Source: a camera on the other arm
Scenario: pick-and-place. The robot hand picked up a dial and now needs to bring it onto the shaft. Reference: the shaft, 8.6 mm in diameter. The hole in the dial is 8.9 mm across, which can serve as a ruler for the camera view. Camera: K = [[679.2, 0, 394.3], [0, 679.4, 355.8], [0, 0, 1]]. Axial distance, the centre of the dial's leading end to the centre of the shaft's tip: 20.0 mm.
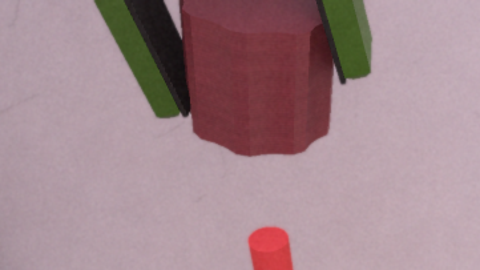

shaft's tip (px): (268, 239)
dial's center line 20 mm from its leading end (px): (258, 17)
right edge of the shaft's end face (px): (288, 236)
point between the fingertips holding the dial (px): (267, 83)
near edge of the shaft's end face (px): (270, 251)
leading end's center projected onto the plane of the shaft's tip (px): (273, 203)
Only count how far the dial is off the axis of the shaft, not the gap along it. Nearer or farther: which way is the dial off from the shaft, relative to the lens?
Farther
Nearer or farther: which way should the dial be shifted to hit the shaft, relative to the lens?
Nearer
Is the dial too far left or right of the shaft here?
right
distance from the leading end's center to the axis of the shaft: 12.6 mm
